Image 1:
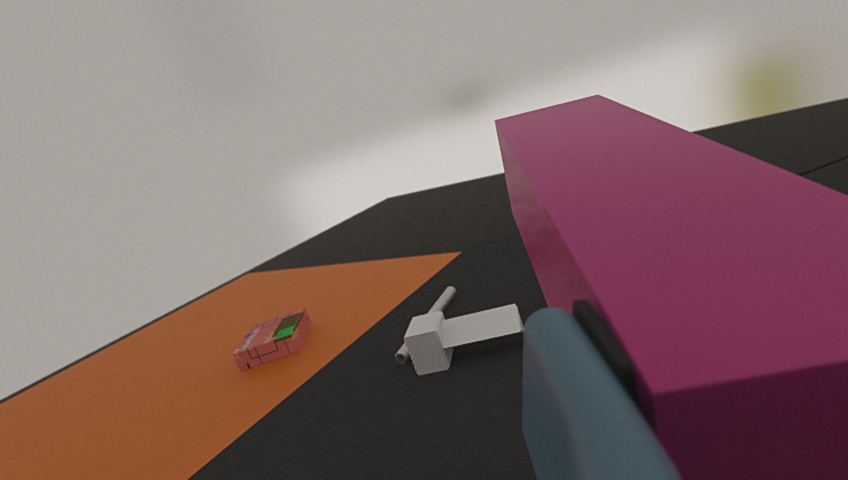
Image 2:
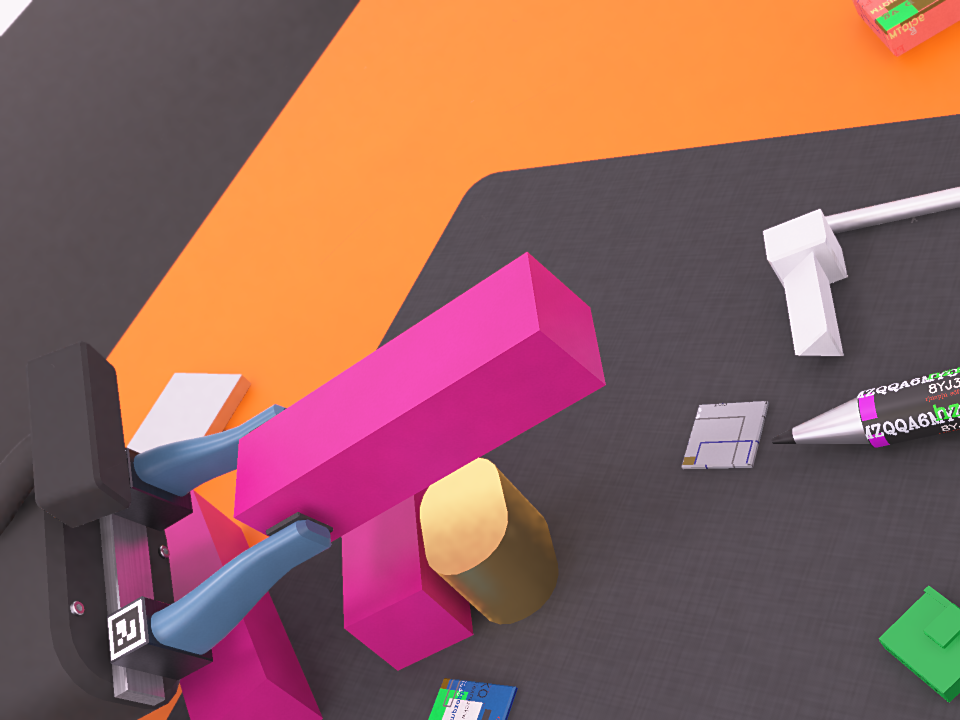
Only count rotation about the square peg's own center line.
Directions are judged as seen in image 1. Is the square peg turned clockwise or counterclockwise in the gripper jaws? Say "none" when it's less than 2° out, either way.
counterclockwise
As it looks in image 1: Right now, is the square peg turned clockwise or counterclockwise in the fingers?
counterclockwise
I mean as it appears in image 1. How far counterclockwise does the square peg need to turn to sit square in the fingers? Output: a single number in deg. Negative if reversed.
-11.9
